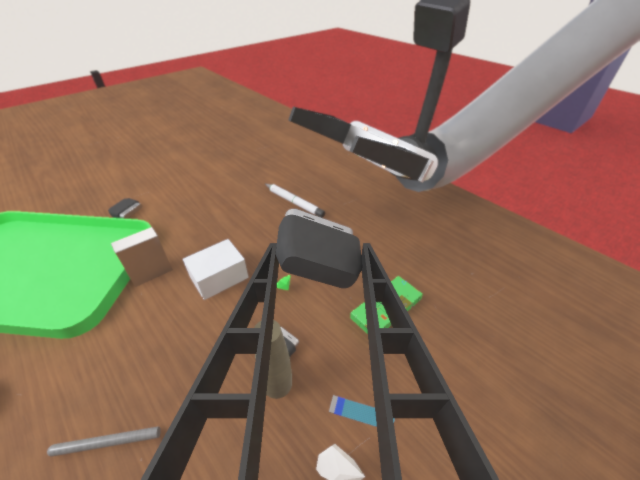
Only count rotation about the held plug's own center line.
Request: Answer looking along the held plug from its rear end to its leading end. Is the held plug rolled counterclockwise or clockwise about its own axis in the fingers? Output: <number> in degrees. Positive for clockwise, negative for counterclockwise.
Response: 25.5
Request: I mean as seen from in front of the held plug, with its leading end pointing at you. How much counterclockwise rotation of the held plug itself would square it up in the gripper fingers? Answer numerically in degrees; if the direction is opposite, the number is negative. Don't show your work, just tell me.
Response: -25.5
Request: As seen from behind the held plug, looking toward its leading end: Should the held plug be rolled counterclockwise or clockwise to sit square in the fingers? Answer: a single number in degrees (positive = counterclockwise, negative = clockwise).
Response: 25.5
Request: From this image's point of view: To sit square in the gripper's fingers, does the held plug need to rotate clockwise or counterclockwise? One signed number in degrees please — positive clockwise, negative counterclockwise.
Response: -25.5
